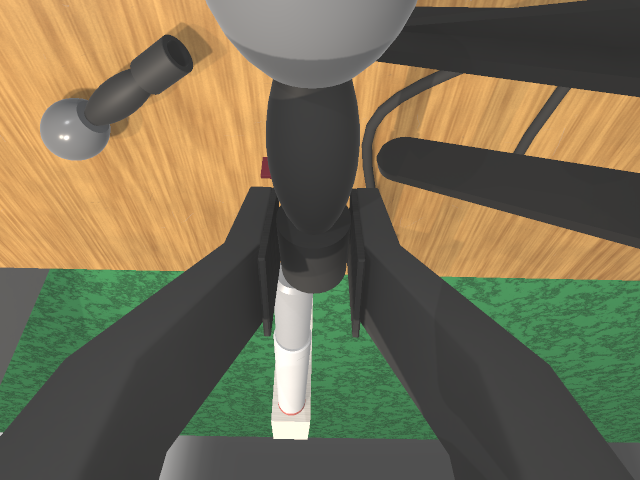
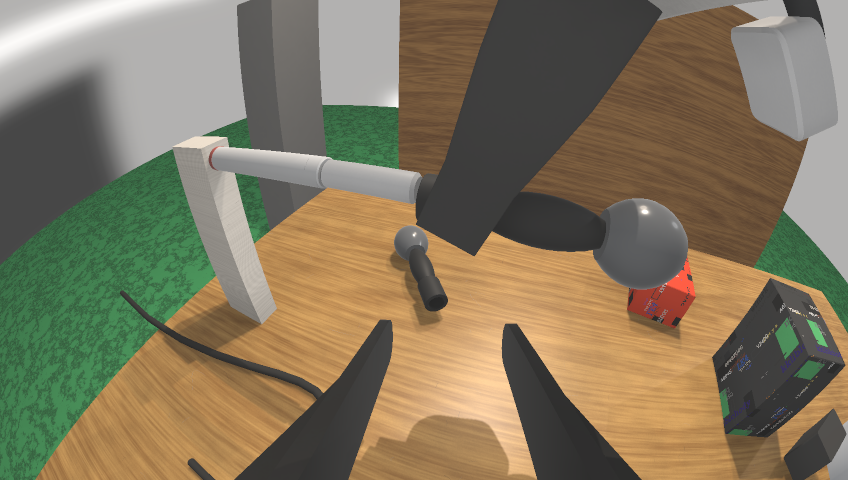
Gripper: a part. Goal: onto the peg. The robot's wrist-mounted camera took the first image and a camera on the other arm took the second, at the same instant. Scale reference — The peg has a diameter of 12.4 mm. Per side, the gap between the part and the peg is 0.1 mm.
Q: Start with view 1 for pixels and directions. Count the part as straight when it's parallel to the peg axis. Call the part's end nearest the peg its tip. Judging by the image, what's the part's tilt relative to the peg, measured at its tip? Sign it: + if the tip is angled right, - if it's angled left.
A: 3°

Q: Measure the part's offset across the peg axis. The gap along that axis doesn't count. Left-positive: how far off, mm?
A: -5.7 mm
